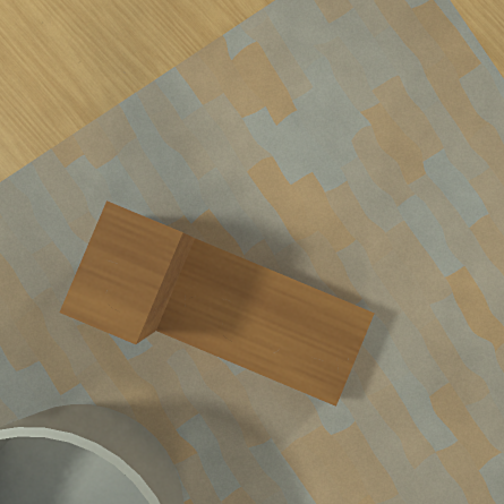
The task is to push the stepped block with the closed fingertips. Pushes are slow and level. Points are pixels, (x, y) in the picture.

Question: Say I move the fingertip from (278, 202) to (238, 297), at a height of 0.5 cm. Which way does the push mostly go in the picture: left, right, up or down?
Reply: down

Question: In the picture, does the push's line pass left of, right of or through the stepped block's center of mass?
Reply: Right of it

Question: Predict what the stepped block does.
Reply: It slides, and turns clockwise by about 25° (seen from above).
